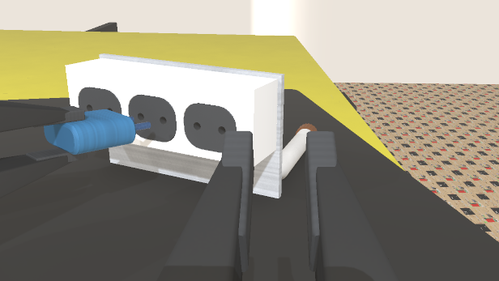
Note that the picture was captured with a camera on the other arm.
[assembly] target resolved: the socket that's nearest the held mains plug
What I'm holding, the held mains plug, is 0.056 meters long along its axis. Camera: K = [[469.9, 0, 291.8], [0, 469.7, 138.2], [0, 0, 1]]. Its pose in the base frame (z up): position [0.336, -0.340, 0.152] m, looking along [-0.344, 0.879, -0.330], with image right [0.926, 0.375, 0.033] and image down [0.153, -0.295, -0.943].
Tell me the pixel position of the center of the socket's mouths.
(151, 118)
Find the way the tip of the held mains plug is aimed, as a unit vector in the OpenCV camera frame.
[0.62, -0.17, 0.77]
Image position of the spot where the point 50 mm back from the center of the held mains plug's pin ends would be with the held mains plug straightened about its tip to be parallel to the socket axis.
(85, 144)
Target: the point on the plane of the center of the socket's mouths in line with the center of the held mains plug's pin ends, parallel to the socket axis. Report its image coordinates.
(150, 118)
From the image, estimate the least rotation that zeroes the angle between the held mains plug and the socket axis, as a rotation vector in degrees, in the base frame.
[4, 0, 16]
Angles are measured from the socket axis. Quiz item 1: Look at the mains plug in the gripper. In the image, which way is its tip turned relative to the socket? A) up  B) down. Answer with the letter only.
B
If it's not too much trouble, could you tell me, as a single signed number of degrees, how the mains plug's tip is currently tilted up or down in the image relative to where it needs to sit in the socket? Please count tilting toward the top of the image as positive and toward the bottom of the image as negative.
-11°
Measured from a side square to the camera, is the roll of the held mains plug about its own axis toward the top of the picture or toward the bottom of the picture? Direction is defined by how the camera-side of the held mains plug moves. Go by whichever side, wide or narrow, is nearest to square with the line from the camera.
down
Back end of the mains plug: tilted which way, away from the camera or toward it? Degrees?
Away from the camera, 13°
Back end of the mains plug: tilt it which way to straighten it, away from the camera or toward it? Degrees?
Toward the camera, 13°
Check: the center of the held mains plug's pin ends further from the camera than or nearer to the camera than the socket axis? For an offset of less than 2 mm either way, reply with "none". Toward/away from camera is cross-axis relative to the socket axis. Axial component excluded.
none
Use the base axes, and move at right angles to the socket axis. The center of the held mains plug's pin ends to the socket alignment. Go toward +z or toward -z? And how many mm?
-z, 0.1 mm
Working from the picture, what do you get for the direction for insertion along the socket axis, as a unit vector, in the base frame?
[0.00, 1.00, 0.00]
